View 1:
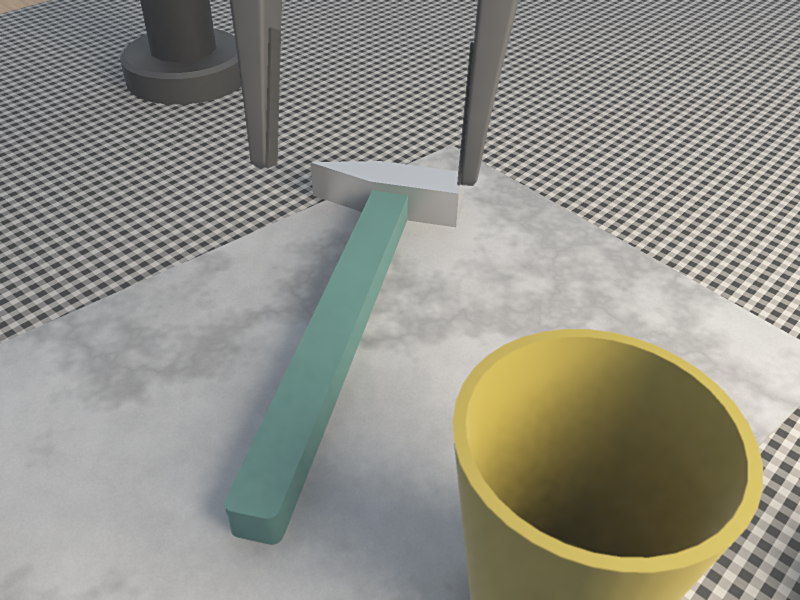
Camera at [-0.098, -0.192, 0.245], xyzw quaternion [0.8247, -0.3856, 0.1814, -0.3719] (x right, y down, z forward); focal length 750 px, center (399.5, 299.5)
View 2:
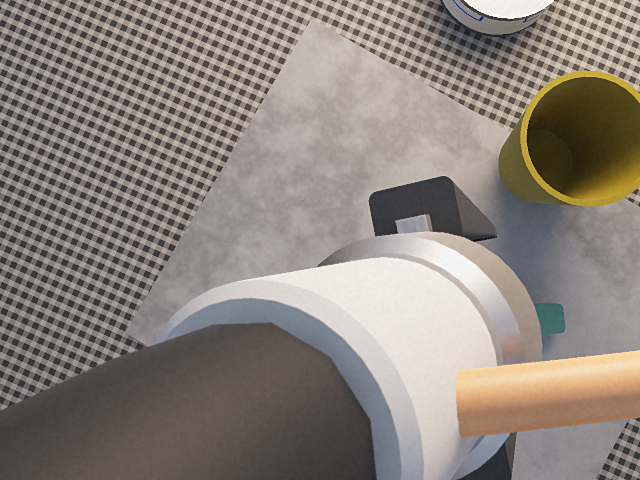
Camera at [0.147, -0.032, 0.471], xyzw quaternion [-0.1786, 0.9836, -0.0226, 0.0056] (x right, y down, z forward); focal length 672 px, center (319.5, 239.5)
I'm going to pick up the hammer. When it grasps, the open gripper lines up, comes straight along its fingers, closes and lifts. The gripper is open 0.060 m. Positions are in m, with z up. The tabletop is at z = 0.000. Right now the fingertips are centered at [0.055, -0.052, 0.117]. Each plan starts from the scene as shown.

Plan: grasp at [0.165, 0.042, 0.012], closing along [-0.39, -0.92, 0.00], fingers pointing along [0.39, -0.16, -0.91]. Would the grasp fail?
Yes

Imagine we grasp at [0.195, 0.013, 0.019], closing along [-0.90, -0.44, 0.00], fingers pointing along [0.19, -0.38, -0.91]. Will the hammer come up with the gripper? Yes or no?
Yes

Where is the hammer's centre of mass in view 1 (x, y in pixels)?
[392, 207]

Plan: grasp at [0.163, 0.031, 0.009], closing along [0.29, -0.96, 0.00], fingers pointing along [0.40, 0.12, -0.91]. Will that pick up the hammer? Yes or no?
Yes

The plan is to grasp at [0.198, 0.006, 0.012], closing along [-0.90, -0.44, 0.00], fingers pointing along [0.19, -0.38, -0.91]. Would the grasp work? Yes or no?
Yes

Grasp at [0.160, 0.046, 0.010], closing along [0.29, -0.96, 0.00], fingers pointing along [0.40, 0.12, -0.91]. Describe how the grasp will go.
It's held firmly, and lifts cleanly.

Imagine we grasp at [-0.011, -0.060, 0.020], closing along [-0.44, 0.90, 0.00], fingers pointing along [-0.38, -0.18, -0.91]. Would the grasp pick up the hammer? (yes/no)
no

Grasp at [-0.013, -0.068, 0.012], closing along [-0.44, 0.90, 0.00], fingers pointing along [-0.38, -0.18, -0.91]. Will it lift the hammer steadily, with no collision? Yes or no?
No

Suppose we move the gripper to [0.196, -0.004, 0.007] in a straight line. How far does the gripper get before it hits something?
About 0.167 m

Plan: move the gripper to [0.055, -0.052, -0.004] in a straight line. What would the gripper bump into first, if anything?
The hammer

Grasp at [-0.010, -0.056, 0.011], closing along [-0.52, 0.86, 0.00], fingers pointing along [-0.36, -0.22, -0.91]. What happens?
It swings in the fingers, since they grip too far from its center of mass.
